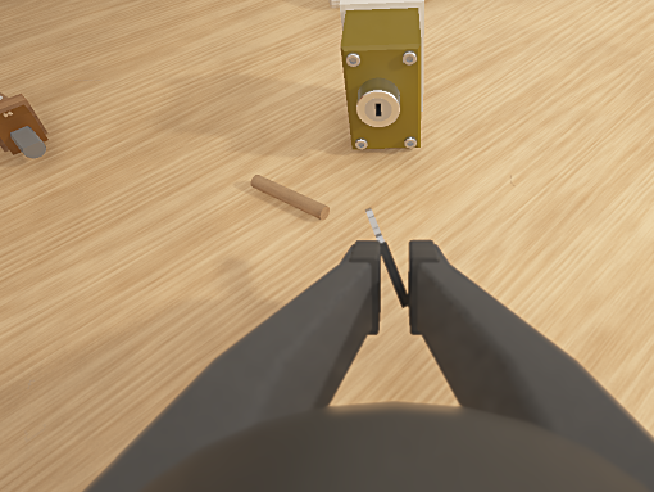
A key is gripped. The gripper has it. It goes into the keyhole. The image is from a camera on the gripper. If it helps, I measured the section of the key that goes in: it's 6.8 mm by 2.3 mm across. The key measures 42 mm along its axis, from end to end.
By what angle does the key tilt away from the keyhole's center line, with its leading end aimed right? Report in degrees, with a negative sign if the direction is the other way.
-18

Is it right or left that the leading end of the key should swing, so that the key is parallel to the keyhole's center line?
Right

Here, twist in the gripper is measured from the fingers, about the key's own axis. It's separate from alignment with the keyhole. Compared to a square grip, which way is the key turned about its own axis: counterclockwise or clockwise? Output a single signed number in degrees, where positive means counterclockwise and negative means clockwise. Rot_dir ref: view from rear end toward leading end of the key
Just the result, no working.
13

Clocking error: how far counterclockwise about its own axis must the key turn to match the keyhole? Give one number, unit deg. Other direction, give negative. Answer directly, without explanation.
-11

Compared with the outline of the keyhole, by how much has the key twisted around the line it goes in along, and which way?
Anticlockwise, 11°.

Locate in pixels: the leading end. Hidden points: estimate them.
(368, 210)

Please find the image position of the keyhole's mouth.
(378, 109)

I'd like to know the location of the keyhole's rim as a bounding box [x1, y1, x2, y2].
[375, 103, 381, 116]

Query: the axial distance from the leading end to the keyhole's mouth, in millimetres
67

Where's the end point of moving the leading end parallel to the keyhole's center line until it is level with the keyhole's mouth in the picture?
(373, 109)

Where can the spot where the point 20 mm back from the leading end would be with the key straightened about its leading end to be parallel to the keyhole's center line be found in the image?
(366, 250)
